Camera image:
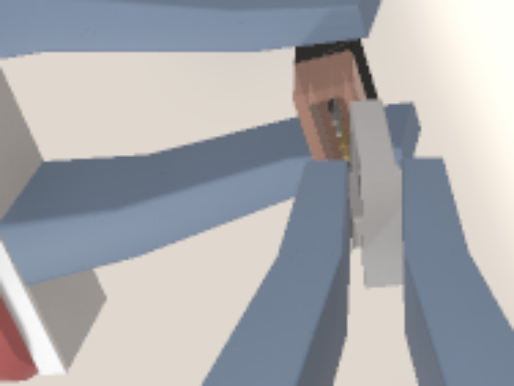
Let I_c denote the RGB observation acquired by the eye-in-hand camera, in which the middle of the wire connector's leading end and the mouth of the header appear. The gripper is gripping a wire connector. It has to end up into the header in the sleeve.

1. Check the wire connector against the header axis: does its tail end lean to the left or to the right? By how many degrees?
right, 4°
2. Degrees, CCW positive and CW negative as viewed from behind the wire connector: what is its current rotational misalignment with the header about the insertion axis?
-13°
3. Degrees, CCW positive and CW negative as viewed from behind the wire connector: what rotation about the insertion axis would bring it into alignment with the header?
13°
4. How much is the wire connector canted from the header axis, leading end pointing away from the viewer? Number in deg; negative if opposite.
1
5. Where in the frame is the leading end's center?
(367, 146)
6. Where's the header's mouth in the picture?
(341, 146)
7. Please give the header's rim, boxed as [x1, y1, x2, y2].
[307, 95, 372, 195]
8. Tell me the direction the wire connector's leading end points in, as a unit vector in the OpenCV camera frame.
[-0.13, -0.40, 0.91]
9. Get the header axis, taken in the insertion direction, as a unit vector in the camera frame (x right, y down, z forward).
[-0.06, -0.41, 0.91]
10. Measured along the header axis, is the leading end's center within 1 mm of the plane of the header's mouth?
yes
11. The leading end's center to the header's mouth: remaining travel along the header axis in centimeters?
0.03 cm
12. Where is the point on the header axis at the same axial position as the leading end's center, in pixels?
(341, 148)
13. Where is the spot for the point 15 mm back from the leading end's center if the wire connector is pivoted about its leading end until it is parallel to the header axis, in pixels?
(371, 213)
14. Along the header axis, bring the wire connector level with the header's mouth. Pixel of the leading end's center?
(367, 145)
